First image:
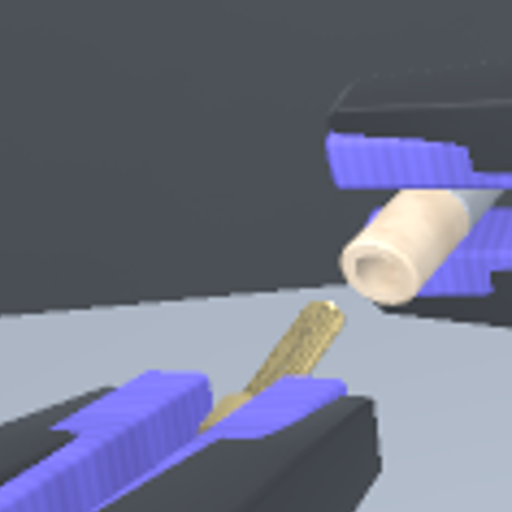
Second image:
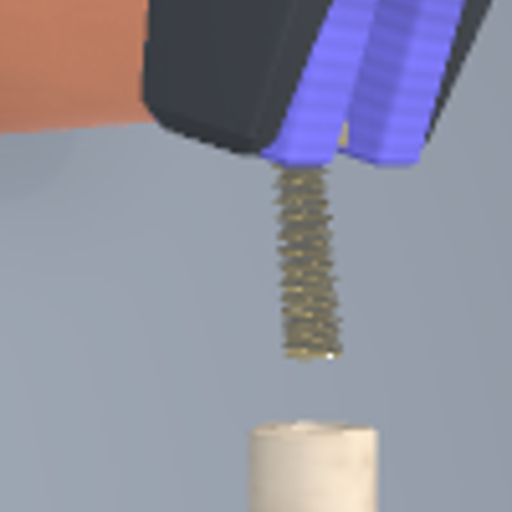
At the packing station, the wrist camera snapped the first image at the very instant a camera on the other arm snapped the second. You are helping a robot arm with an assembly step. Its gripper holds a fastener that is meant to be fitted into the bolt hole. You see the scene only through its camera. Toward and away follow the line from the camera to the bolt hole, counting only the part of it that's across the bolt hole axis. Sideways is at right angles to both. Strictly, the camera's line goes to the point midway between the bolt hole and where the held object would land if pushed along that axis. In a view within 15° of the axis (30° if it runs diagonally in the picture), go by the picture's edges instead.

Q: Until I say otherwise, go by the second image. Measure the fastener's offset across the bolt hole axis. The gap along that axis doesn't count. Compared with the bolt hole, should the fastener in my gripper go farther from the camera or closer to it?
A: It should go closer to the camera.

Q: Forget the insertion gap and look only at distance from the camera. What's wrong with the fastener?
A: Too far from the camera.

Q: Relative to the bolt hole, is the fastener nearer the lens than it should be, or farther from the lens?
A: Farther

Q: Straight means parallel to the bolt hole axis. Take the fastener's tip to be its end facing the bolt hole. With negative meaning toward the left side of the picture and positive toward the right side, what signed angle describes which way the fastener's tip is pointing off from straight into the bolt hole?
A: +5°

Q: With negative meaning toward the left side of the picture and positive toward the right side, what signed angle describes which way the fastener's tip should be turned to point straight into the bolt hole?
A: -5°

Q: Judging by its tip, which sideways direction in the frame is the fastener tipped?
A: Right
